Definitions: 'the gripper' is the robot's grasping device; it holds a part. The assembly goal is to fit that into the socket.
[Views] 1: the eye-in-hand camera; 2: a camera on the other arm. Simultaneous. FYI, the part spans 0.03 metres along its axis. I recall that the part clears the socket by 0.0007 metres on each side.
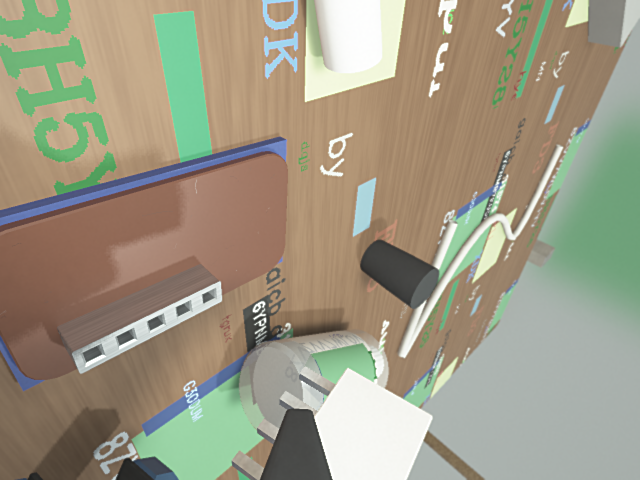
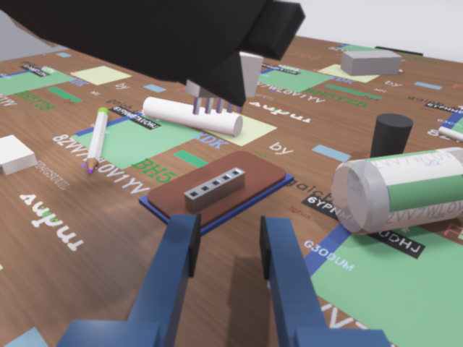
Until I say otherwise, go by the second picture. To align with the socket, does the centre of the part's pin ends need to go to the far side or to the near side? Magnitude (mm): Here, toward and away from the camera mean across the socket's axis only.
2 mm to the near side
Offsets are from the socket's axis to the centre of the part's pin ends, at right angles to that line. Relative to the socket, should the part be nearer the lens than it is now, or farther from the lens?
Nearer
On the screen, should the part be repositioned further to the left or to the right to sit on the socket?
It should be repositioned further to the left.
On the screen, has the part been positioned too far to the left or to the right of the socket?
It has been positioned too far to the right.
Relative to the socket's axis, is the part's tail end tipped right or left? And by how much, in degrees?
12° right
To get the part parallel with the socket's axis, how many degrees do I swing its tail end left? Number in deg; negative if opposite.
12
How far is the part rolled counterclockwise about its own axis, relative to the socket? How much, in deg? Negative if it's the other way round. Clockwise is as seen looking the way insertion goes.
2
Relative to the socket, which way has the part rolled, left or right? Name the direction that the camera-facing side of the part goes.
Right
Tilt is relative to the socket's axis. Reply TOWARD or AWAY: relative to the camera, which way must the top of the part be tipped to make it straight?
TOWARD
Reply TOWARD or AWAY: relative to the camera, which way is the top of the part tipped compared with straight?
AWAY
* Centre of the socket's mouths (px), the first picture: (156, 323)
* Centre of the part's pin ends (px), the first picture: (260, 425)
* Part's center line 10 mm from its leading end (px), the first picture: (299, 452)
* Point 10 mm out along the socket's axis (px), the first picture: (175, 346)
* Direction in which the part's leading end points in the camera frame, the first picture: [-0.85, -0.38, 0.37]
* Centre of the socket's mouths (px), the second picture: (215, 182)
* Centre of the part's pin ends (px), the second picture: (218, 113)
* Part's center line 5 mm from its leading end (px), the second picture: (220, 103)
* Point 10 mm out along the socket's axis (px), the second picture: (215, 167)
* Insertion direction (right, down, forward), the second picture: [0.00, 0.85, 0.53]
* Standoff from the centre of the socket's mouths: 41 mm
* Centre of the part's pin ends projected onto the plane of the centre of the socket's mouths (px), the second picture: (219, 180)
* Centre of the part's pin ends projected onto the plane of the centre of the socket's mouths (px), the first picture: (167, 317)
